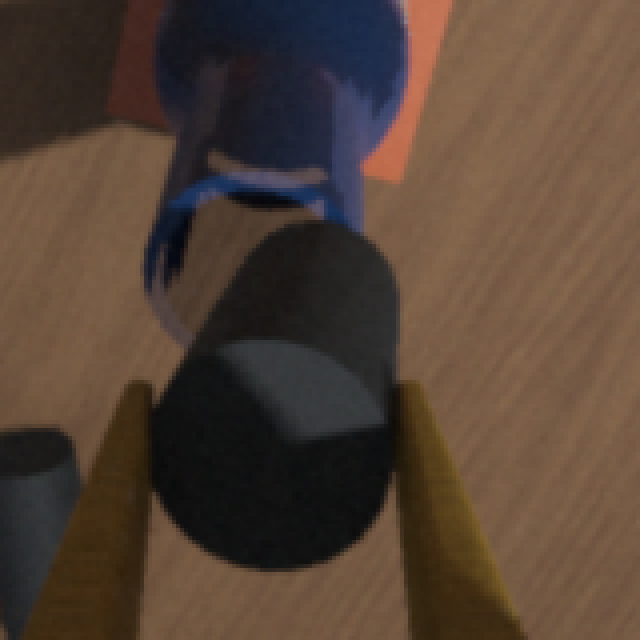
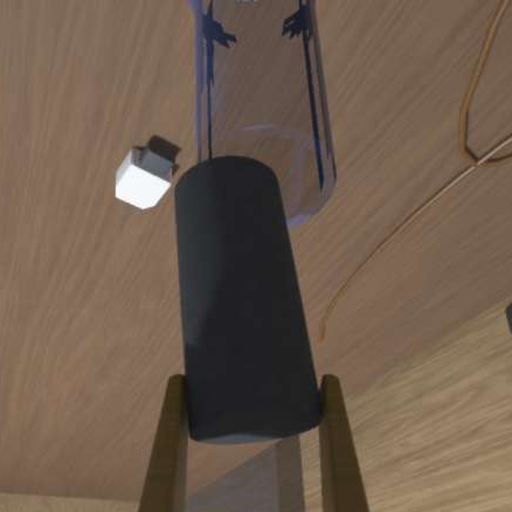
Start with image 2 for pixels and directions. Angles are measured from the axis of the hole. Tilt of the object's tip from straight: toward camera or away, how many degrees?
Toward, 8°

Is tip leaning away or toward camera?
toward

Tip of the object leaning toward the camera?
Yes

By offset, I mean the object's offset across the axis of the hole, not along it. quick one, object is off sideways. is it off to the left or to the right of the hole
to the left

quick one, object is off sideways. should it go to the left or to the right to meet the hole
to the right

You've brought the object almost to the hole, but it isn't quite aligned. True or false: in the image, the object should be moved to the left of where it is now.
False

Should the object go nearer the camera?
No

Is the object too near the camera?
Yes

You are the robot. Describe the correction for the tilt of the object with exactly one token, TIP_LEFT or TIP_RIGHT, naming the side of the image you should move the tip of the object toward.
TIP_RIGHT

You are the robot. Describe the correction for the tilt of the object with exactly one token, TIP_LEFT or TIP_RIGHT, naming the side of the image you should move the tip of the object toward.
TIP_RIGHT

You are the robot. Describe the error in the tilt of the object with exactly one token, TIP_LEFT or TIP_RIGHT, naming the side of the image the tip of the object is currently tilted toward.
TIP_LEFT
